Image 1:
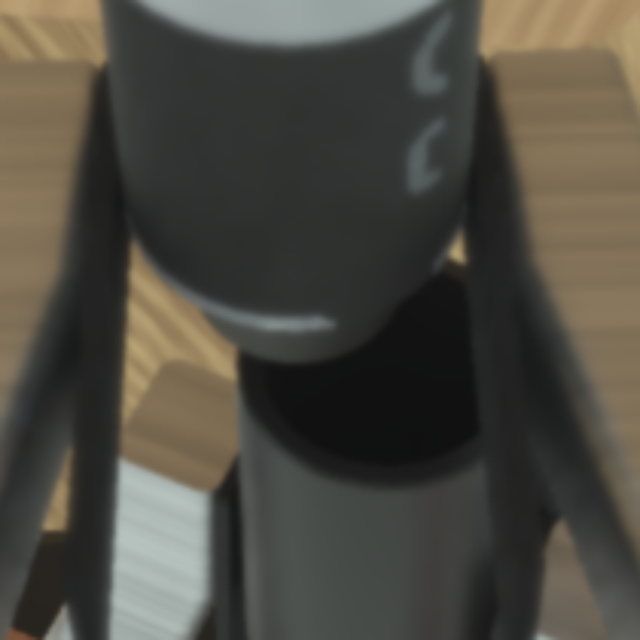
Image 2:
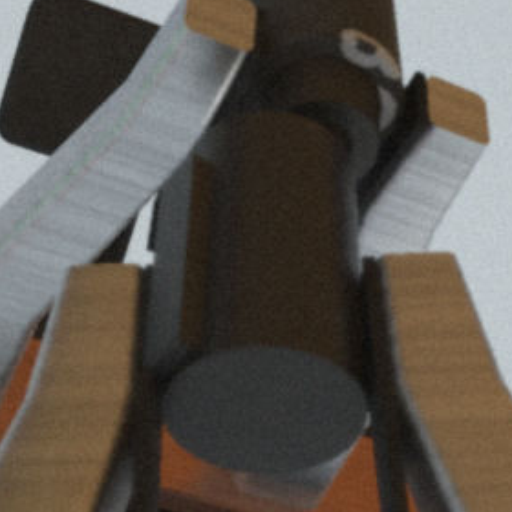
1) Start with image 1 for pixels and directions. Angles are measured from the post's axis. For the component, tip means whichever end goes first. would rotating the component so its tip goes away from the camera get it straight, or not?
no

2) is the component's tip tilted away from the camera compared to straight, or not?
yes

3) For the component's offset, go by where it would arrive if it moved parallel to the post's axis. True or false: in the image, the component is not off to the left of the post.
True

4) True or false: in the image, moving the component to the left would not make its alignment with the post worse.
True

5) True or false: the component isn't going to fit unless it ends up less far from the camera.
False

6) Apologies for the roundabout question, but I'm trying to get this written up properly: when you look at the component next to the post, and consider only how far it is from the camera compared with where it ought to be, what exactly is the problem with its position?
It's too close to the camera

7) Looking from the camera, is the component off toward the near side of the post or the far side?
Near side
